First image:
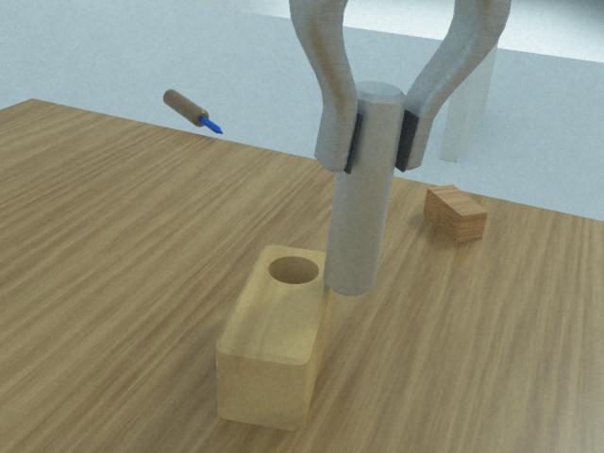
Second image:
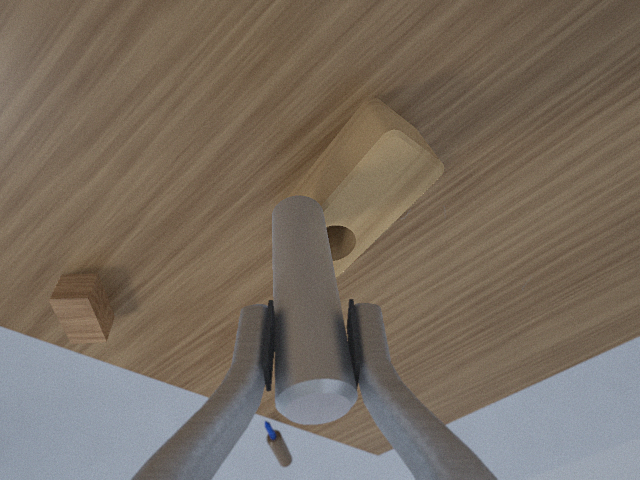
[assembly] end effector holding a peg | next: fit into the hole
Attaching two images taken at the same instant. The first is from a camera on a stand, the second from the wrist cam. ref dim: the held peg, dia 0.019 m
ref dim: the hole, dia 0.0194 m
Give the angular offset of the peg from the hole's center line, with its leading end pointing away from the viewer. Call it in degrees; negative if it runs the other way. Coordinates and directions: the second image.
1
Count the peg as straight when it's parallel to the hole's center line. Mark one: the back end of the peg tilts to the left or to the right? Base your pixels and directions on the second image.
left
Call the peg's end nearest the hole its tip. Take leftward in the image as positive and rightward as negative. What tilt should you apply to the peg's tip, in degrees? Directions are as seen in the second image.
2°
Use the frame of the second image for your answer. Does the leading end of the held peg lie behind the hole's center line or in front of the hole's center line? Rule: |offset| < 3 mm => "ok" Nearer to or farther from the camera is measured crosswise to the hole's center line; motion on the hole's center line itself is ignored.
in front
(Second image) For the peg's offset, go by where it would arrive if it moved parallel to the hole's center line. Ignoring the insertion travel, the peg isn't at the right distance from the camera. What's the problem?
It's too close to the camera.
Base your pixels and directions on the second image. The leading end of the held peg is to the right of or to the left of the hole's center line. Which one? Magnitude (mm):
left, 10.7 mm
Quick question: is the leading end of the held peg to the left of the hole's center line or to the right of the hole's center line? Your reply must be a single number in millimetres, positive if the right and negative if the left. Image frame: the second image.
-10.7
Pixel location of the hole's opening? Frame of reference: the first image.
[293, 269]
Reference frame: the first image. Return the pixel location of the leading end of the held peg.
[348, 284]
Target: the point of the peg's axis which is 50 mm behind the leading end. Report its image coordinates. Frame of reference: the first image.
[366, 157]
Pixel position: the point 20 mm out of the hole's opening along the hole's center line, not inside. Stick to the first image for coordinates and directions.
[296, 223]
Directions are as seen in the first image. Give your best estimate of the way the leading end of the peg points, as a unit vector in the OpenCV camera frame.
[-0.09, 0.87, 0.48]
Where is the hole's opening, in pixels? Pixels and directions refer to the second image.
[332, 244]
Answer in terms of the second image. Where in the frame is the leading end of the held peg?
[297, 213]
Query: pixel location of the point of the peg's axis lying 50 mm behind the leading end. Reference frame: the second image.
[309, 324]
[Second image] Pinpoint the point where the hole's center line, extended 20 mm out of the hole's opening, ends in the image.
[341, 280]
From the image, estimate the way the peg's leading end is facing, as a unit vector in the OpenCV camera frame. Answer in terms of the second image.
[-0.11, -0.65, 0.75]
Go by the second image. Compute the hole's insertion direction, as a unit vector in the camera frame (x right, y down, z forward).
[-0.15, -0.65, 0.74]
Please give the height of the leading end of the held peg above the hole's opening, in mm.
0.9 mm
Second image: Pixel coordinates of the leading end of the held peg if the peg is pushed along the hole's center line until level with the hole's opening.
[297, 212]
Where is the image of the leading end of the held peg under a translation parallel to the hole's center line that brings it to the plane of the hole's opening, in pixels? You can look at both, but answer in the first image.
[347, 286]
